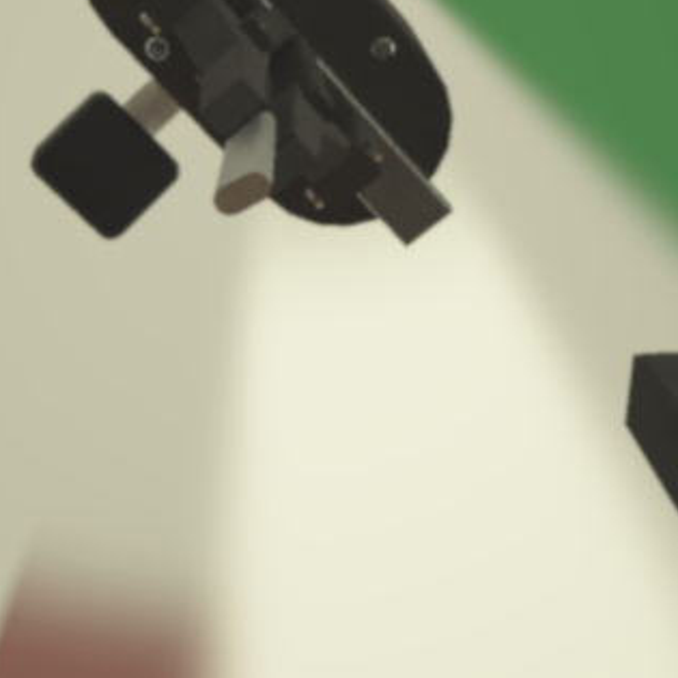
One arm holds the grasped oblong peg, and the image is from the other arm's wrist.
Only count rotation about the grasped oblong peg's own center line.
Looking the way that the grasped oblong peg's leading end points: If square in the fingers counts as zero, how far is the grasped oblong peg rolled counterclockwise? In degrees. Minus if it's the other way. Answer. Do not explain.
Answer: 12
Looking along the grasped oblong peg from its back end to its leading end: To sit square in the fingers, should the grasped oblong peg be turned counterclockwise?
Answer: no
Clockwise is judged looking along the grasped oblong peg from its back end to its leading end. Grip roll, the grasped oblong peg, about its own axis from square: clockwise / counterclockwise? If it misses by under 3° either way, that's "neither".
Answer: counterclockwise
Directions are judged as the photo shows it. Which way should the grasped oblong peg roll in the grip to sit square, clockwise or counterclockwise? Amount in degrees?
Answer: counterclockwise, 12°
